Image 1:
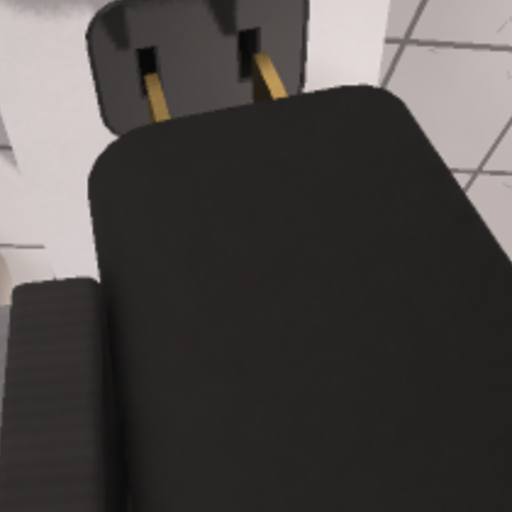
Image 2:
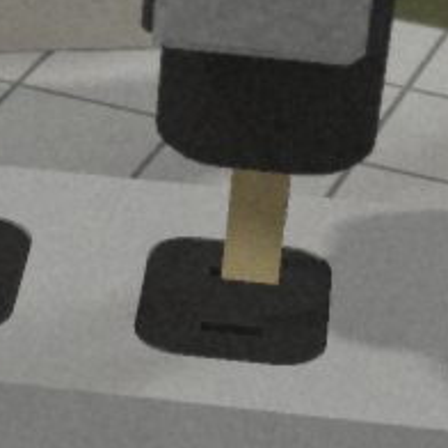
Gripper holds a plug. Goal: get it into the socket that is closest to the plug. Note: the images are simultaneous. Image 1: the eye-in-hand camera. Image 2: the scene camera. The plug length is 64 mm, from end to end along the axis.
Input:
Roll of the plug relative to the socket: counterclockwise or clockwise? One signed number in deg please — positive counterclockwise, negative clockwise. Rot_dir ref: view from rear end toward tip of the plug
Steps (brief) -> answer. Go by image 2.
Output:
Across its tip, its midline runs from (226, 246) to (281, 252)
Matched to the socket, that would run from (226, 247) to (281, 252)
So it's rolled about 1° clockwise
Answer: -1

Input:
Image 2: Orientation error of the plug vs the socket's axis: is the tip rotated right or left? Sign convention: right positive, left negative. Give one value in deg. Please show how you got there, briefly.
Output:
Tip at (254, 249)
20 mm back along its center line: (271, 94)
If it were straight, that would be at (271, 89)
The difference has a component of 0.1 px left
At about 9.19 px/mm, that's 0.1 / 9.19 = 0.0 mm
Its rear end leans asin(0.0 / 20) = 0° that way
Answer: 0

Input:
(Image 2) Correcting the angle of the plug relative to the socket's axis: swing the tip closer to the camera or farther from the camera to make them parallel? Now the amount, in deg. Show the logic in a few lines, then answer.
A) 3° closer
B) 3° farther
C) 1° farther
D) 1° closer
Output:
Tip at (254, 249)
20 mm back along its center line: (271, 94)
If it were straight, that would be at (271, 89)
The difference has a component of 5.0 px closer to the camera
At about 4.05 px/mm, that's 5.0 / 4.05 = 1.2 mm
Its rear end leans asin(1.2 / 20) = 3° that way, so its tip points farther from the camera
Answer: A

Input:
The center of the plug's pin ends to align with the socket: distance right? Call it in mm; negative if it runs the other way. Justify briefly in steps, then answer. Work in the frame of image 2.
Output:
Tip at (254, 249), socket at (235, 298)
Gap along the axis ≈ 6.6 mm
Pushed straight in, it lands at (248, 299)
Its miss has a component of 13.9 px right
Scale that way ≈ 8.67 px/mm
Offset = 13.9 / 8.67 = 1.6 mm
Answer: -1.6
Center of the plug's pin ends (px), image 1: (205, 84)
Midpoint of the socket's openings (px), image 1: (198, 64)
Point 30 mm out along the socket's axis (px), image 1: (241, 235)
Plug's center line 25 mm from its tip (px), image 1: (259, 233)
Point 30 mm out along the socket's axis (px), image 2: (260, 58)
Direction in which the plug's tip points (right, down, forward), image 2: [-0.02, 0.77, 0.64]
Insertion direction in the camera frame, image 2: [-0.03, 0.80, 0.59]
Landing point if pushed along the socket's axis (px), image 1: (197, 53)
